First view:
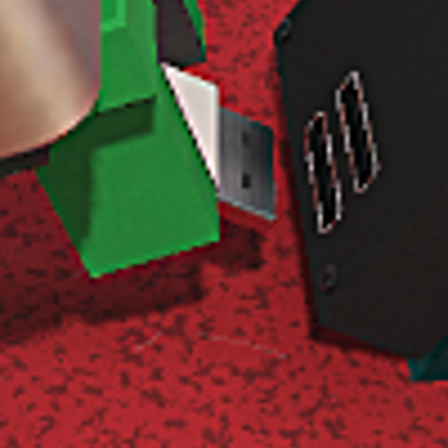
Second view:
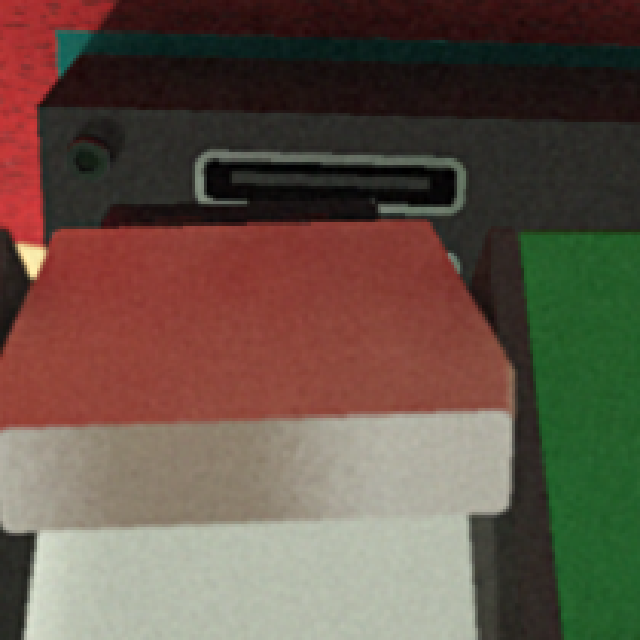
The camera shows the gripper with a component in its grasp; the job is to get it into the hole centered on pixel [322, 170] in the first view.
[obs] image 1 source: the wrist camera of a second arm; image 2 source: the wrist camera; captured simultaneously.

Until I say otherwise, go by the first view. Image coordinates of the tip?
(269, 179)
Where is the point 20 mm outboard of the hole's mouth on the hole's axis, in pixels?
(229, 129)
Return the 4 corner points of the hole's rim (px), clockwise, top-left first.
(321, 114), (339, 213), (324, 230), (306, 131)
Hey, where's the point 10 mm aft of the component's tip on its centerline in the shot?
(217, 158)
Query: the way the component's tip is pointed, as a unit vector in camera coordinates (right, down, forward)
[0.86, 0.38, 0.35]
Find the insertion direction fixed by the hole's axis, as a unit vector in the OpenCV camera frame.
[0.79, 0.38, 0.48]
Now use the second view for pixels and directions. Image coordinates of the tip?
(241, 221)
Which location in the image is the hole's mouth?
(329, 183)
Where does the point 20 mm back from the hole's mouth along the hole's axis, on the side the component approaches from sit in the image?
(326, 263)
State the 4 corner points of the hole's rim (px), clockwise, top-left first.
(203, 158), (458, 166), (455, 207), (203, 200)
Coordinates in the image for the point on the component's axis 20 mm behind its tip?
(246, 296)
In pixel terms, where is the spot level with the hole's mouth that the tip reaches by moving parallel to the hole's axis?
(251, 176)
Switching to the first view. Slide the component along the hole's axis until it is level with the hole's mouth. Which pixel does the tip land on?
(326, 203)
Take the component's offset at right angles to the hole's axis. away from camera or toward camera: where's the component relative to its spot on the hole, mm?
toward camera, 7 mm
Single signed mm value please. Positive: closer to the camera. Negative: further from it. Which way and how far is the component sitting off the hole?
7
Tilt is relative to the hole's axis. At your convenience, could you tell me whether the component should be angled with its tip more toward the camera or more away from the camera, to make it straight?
Away
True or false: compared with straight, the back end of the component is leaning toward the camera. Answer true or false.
false
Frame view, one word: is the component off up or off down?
down
